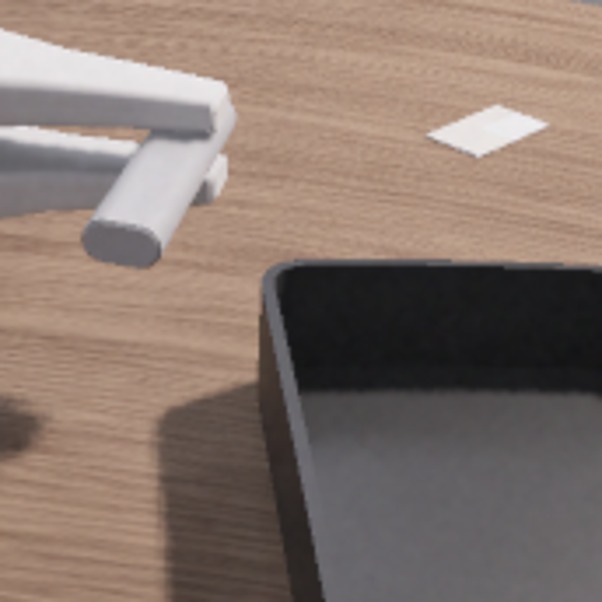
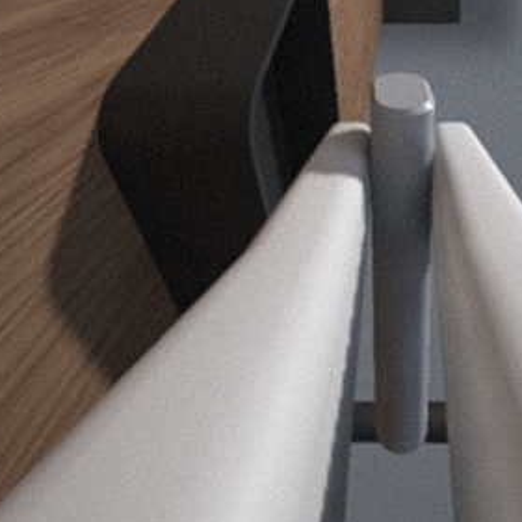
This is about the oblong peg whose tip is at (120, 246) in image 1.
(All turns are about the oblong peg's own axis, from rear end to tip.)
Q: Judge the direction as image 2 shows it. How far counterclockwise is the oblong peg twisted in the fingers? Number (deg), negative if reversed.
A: 5
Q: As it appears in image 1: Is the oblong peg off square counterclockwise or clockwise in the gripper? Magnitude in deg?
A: clockwise, 5°
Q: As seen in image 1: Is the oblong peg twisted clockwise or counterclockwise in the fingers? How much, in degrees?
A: clockwise, 5°
